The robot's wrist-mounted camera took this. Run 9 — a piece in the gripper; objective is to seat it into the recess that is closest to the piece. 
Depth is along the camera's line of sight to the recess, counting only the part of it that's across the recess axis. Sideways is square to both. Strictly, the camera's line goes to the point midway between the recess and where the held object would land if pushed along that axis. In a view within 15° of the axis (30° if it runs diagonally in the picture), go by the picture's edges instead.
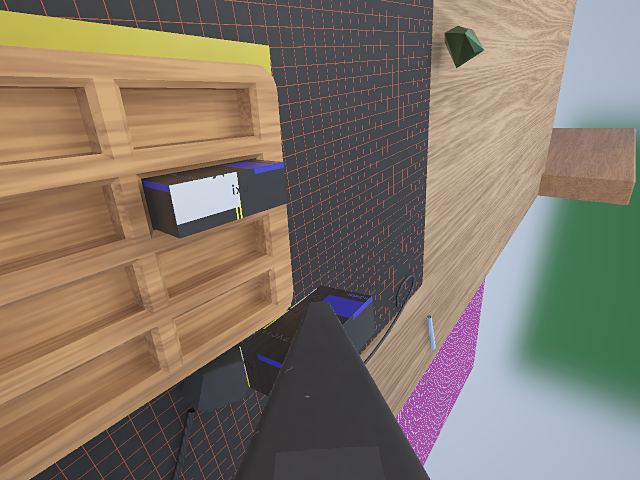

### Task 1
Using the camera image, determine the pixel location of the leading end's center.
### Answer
(288, 330)
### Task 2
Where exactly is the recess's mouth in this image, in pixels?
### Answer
(232, 311)
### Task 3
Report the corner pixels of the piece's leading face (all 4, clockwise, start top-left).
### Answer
(239, 346), (320, 285), (325, 318), (248, 386)
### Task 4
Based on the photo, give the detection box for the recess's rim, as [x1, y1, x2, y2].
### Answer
[176, 272, 274, 358]
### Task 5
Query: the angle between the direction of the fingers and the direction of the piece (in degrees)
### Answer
53°
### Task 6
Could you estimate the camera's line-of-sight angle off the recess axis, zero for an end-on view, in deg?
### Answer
44°
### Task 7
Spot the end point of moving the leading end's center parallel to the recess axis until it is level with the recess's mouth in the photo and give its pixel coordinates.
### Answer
(241, 305)
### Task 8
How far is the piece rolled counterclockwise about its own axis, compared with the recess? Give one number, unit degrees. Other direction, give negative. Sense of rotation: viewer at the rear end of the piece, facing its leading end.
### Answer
+1
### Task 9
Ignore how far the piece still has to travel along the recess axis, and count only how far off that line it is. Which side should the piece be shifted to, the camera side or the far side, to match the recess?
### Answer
The camera side, 2.8 mm.
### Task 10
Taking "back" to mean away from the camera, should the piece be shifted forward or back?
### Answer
forward
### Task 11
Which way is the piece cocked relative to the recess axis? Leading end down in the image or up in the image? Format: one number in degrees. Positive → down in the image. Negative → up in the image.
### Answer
+7
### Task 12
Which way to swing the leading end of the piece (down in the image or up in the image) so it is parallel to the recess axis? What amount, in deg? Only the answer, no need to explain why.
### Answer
Up, 7°
